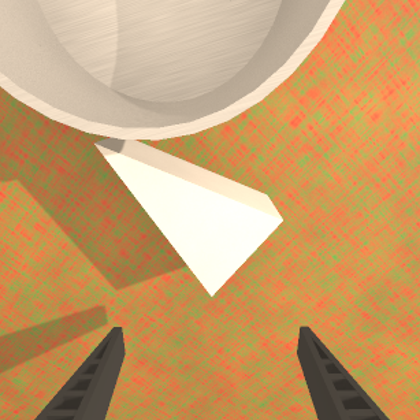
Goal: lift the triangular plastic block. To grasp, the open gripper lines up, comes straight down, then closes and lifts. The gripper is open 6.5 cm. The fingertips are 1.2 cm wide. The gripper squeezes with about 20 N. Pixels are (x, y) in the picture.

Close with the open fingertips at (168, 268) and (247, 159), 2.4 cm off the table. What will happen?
It's held firmly, and lifts cleanly.
